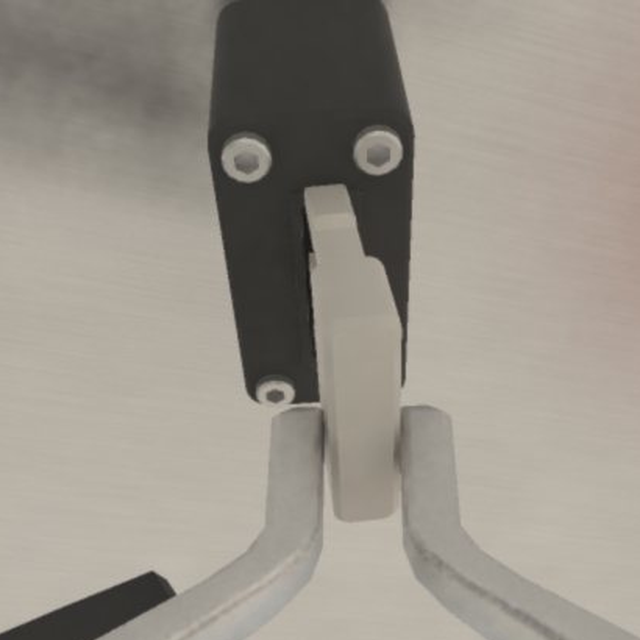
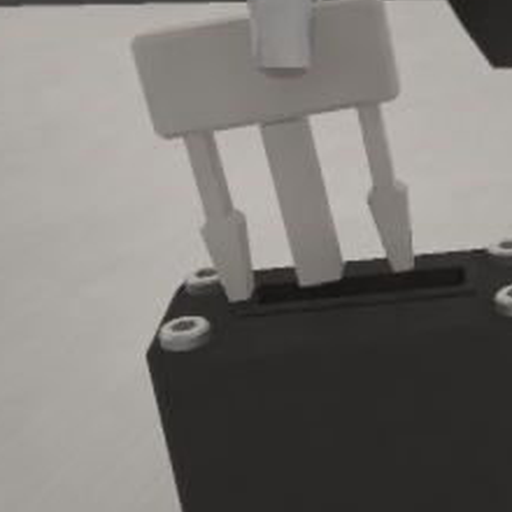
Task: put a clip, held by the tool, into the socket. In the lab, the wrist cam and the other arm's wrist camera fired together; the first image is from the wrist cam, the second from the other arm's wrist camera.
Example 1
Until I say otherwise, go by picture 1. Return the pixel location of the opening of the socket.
(328, 287)
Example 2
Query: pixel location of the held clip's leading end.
(329, 266)
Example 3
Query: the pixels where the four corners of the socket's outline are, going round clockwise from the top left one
(300, 204), (349, 201), (353, 357), (311, 359)
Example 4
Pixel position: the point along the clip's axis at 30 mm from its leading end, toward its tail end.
(355, 387)
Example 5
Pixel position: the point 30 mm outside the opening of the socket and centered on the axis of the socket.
(340, 423)
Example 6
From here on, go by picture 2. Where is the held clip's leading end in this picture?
(323, 278)
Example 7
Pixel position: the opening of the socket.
(360, 285)
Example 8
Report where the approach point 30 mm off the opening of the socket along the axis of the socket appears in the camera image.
(333, 89)
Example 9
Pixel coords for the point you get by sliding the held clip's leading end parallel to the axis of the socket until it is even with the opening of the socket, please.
(324, 288)
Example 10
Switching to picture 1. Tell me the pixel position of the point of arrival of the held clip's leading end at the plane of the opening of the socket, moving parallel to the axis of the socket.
(328, 260)
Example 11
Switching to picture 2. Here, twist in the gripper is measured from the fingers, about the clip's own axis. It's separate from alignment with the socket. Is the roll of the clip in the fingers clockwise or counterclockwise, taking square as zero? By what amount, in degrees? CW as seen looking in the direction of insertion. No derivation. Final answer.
counterclockwise, 1°
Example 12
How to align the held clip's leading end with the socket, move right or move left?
right
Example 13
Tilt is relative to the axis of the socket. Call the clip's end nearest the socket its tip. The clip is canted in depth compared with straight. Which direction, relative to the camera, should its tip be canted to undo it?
Away from the camera
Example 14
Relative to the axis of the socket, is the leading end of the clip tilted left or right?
right
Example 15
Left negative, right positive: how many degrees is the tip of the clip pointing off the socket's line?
5°
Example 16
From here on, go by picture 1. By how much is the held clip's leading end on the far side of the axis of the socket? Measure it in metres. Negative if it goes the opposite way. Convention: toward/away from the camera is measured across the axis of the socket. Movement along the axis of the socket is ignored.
-0.0054
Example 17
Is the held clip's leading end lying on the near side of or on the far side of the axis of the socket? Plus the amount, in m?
near side, 0.0054 m
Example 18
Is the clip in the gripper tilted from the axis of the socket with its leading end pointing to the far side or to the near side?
far side
